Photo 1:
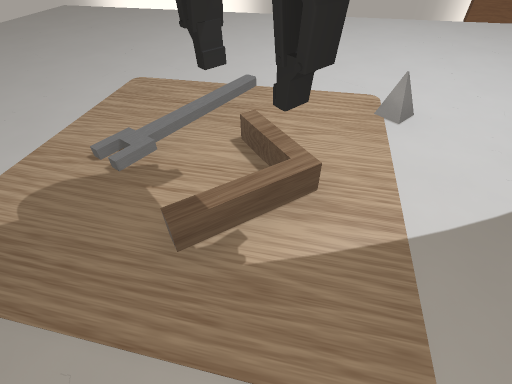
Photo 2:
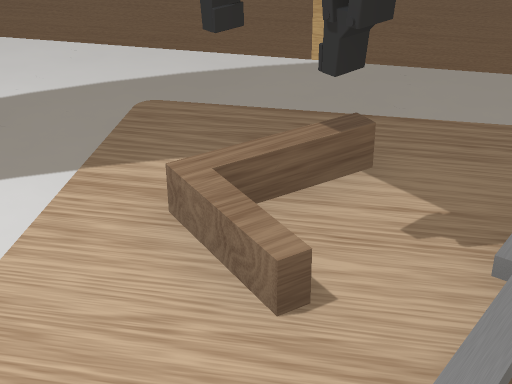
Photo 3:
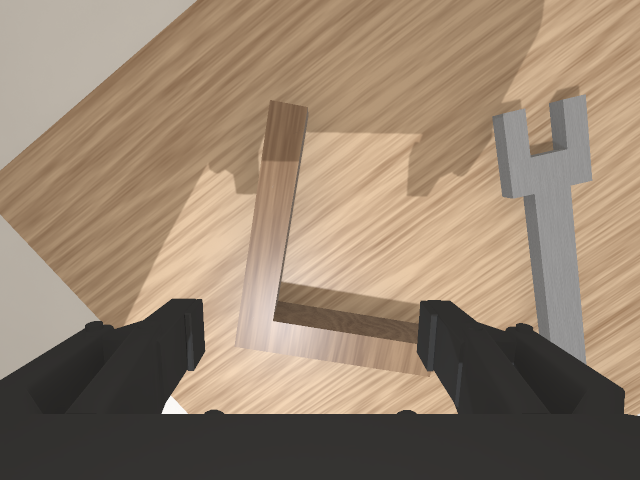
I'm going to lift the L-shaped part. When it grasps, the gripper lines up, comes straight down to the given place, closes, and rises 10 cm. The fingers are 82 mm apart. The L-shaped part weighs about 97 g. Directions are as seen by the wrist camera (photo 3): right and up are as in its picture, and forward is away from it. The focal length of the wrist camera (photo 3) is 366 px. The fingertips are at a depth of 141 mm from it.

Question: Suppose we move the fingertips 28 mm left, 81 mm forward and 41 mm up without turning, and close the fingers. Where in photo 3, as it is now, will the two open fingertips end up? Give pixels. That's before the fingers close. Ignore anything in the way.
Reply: (200, 226) and (336, 228)

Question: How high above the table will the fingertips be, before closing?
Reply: 17 mm

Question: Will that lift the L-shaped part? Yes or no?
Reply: Yes

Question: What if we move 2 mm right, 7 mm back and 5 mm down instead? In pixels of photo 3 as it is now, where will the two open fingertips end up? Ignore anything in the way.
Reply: (203, 343) and (428, 344)

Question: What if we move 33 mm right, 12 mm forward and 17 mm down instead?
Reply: (293, 360) and (489, 361)
